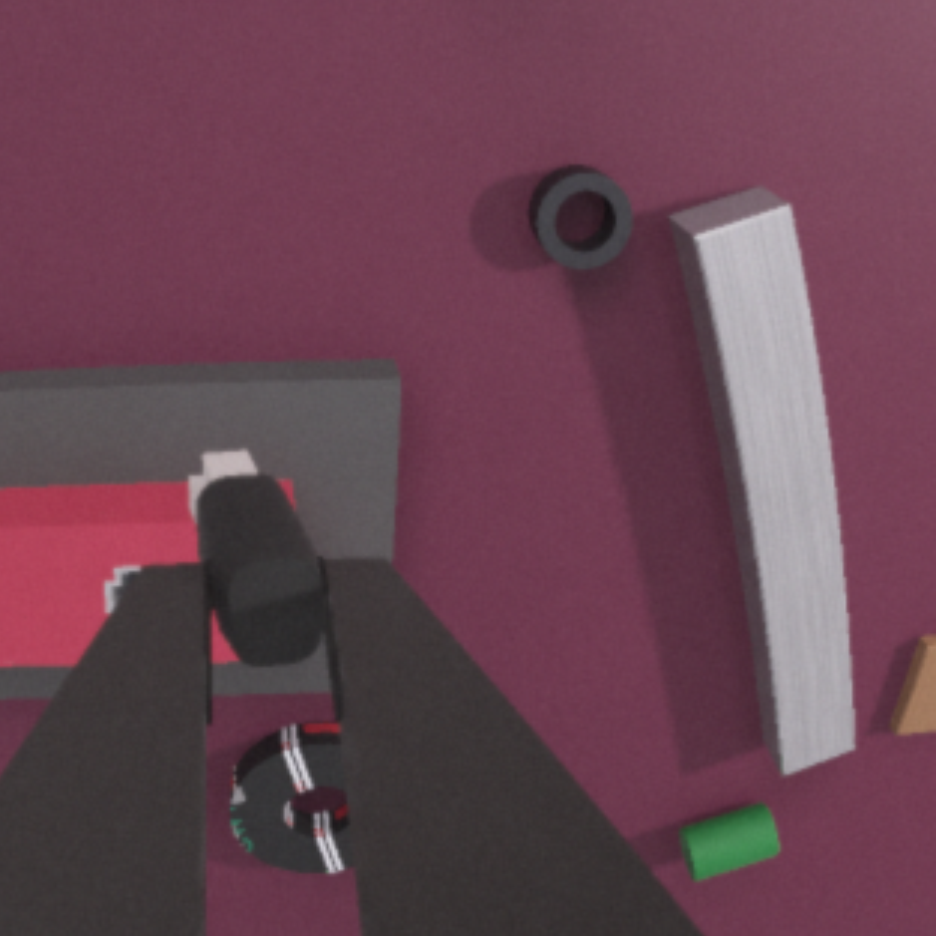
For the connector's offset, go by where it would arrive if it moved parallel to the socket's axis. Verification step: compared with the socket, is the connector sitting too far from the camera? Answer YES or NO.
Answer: NO

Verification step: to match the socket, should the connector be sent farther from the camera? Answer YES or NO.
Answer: YES

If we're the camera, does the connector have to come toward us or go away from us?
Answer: away from us

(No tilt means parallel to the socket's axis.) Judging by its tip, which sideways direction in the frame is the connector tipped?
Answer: Left

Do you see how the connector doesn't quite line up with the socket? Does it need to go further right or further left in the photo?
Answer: It needs to go further left.

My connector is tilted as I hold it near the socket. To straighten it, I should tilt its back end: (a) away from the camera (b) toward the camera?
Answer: a

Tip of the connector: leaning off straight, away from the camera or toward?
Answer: Away
